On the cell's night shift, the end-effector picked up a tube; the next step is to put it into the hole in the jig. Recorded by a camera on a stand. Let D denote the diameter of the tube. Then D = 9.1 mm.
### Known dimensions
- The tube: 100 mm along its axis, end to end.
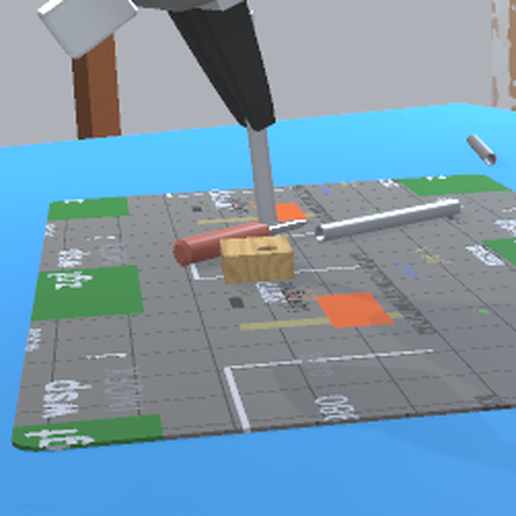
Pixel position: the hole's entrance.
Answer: [266, 248]
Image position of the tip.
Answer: [267, 220]
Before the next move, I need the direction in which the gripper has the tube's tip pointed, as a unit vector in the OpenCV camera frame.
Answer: [0.09, 0.92, 0.38]
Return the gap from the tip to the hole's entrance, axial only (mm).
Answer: 13
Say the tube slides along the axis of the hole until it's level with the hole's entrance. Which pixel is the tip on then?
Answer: [269, 246]
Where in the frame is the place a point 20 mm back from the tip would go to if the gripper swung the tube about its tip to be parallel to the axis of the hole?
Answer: [265, 178]
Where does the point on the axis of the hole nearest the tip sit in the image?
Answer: [265, 222]
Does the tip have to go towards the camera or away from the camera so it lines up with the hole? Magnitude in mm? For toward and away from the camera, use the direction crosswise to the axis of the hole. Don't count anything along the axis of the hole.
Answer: Unclear from this view: probably between 16 mm towards and 4 mm away. A closer look or another angle would help.
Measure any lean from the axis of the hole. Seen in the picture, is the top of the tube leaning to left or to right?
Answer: left
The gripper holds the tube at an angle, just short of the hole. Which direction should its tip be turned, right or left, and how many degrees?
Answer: Left, 4 degrees
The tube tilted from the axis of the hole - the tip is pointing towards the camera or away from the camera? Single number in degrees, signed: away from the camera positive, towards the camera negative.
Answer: 9
